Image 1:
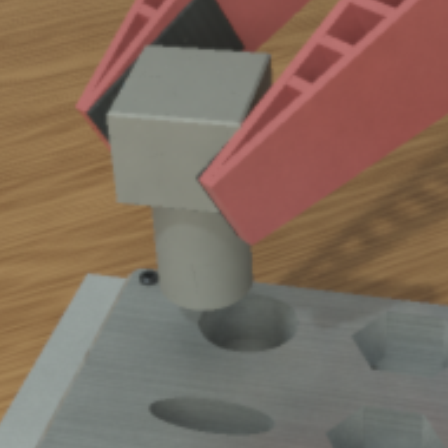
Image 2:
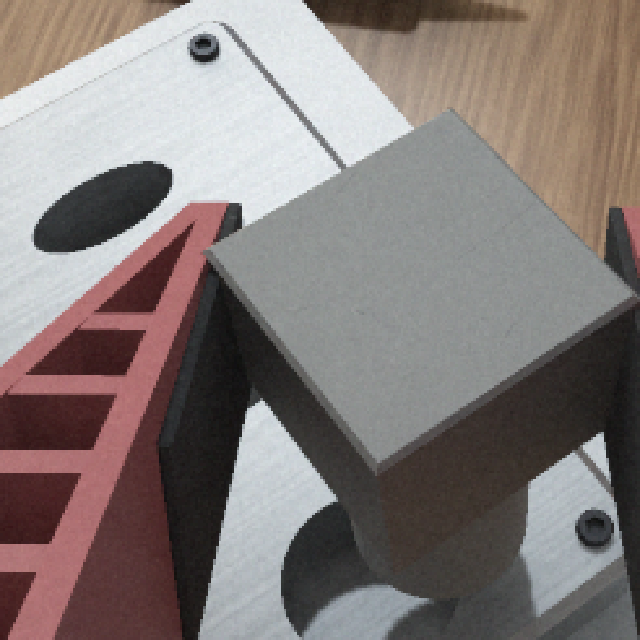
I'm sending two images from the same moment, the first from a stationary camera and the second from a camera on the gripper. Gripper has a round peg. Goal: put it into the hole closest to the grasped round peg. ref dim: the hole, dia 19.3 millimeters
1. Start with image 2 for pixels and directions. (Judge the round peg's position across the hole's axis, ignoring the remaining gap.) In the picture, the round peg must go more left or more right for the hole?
More left

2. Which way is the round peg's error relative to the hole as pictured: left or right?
Right

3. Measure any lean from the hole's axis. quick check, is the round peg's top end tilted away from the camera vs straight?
yes

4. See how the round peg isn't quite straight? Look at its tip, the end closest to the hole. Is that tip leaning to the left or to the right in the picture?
Right

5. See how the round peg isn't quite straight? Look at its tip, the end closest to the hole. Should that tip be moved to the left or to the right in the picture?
Left

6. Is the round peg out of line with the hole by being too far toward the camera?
No

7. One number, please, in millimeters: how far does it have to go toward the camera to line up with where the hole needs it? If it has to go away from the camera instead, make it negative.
+3.9 mm
